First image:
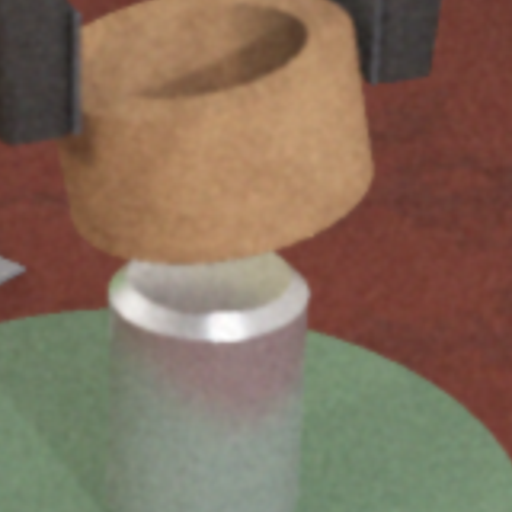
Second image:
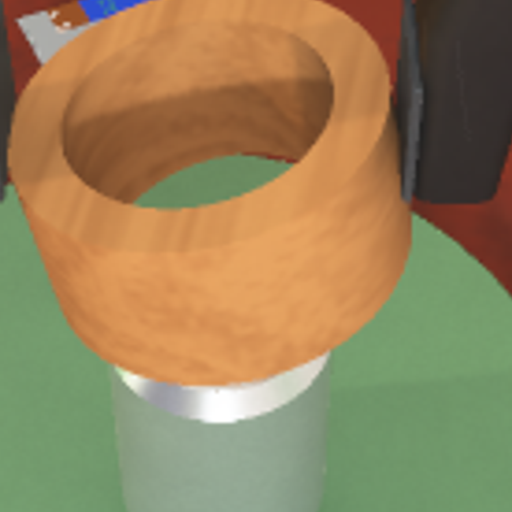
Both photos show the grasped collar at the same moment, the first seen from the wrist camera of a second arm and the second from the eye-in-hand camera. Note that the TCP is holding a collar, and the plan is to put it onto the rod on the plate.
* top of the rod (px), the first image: [209, 275]
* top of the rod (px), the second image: [219, 313]
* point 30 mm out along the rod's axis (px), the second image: [214, 106]
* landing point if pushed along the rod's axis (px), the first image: [220, 272]
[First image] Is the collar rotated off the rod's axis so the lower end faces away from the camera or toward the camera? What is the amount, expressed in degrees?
away, 1.2 degrees
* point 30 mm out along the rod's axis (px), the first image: [216, 38]
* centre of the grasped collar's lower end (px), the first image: [222, 189]
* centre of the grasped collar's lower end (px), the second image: [232, 243]
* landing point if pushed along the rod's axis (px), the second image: [233, 312]
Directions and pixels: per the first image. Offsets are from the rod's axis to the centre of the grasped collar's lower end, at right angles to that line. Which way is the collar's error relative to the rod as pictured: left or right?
Right
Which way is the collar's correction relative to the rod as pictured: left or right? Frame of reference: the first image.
Left
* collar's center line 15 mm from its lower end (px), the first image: [202, 72]
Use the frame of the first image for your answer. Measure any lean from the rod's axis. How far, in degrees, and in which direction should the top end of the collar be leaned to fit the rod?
10.4° to the right
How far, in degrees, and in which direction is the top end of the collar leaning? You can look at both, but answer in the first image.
10.4° to the left
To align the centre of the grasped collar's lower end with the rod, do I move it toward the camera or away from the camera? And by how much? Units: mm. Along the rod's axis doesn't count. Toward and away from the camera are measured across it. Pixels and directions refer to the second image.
0 mm
